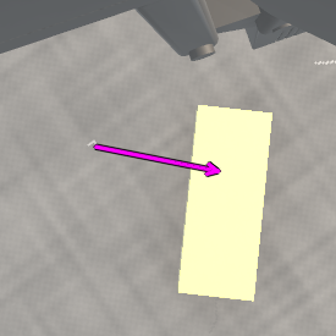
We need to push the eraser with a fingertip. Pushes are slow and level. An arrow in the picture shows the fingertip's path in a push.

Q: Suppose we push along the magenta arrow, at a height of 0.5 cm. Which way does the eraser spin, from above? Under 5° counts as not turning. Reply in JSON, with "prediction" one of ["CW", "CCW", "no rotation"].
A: {"prediction": "CW"}
